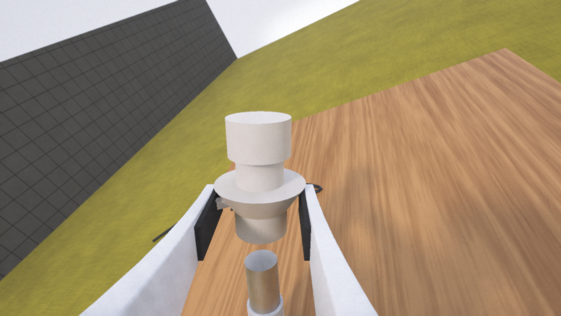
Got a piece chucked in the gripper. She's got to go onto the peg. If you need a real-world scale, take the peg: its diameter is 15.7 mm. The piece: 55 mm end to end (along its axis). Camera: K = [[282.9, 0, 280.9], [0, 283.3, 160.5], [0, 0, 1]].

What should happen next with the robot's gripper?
Swing the piece's back end 3° to the left, pivoting on its leading end. Move the piece 1.7 mm to the left and 6.4 mm nearer to the camera. Then slide it straight on.
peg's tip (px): [260, 259]
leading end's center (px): [261, 229]
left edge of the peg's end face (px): [244, 262]
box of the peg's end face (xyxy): [244, 249, 277, 271]
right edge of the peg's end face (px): [277, 257]
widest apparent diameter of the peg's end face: 33 px
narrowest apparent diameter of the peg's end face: 21 px
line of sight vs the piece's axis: 57°
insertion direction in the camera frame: [0.06, 0.94, 0.33]
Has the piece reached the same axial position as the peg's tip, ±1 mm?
no
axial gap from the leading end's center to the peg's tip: 12.7 mm
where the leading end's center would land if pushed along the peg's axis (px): [263, 251]
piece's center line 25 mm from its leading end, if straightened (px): [257, 181]
